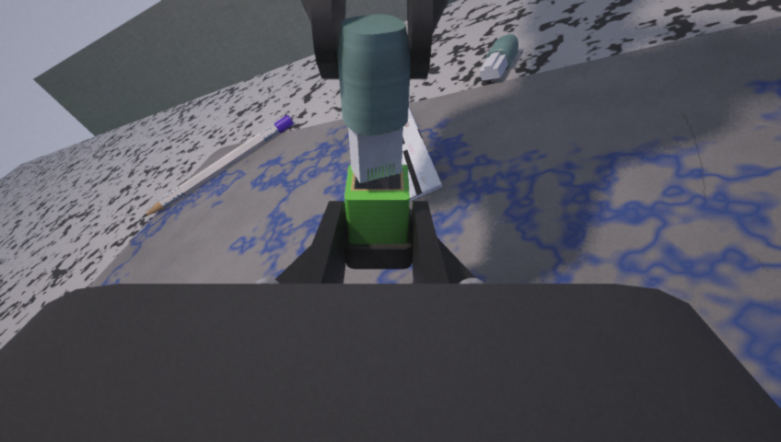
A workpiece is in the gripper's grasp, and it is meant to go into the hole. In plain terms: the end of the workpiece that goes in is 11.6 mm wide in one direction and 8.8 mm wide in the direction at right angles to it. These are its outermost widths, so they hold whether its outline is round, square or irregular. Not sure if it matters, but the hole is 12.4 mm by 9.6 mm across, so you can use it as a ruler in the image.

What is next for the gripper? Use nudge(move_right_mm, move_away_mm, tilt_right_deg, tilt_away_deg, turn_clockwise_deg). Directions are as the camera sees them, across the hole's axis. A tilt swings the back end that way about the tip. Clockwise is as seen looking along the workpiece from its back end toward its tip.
nudge(0.3, 0.3, 0, 2, 24)

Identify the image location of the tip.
(376, 171)

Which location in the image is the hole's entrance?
(377, 180)

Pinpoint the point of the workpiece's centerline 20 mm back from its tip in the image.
(374, 100)

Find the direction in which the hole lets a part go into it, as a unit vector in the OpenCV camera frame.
[0.00, 0.74, 0.67]

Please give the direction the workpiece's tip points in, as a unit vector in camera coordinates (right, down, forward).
[-0.01, 0.72, 0.69]

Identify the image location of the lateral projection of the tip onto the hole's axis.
(377, 170)

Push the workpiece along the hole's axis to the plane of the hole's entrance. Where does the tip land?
(376, 181)

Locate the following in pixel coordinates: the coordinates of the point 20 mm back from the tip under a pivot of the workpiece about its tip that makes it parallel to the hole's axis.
(374, 98)
